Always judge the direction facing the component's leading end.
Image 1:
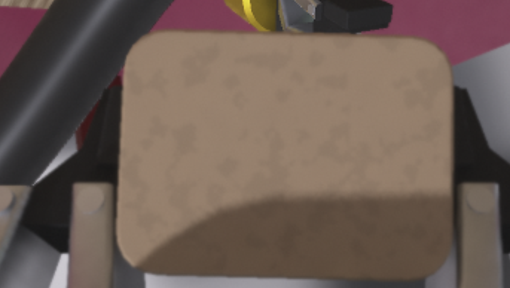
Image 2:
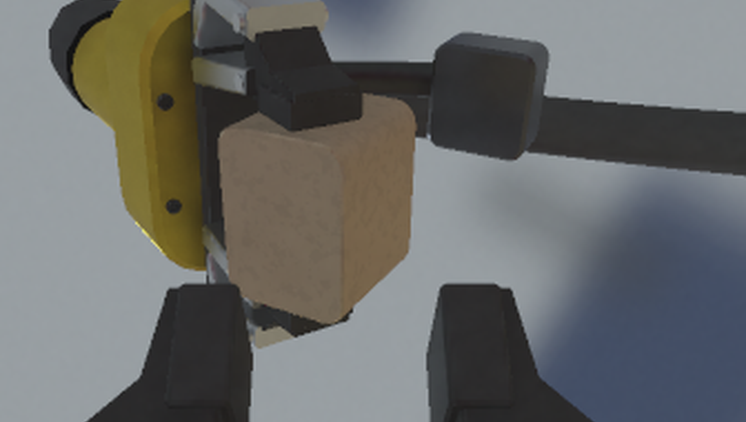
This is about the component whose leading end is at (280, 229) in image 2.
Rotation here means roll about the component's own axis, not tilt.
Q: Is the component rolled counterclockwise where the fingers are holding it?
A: Yes
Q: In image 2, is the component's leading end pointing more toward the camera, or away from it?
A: Toward
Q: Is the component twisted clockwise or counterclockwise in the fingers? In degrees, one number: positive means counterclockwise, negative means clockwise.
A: +2
